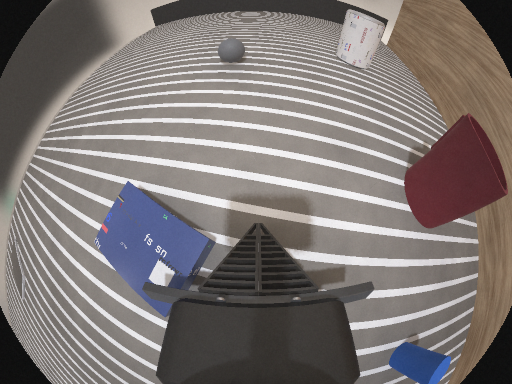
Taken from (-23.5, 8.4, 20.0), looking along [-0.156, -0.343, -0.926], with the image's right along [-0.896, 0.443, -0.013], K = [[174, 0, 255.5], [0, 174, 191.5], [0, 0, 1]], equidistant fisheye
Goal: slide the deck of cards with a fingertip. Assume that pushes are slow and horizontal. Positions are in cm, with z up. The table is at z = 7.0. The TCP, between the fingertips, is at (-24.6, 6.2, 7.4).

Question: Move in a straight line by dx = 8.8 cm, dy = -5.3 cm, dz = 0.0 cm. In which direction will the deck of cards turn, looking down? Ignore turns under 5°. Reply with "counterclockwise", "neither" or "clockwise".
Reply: counterclockwise

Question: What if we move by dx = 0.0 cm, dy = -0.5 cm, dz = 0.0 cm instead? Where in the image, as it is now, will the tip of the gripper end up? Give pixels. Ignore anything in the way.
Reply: (255, 219)

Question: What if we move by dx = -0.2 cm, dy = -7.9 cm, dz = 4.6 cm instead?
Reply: (211, 108)

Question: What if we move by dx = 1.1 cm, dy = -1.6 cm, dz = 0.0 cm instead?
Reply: (235, 213)

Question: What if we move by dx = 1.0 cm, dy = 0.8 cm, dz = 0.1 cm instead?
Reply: (250, 241)
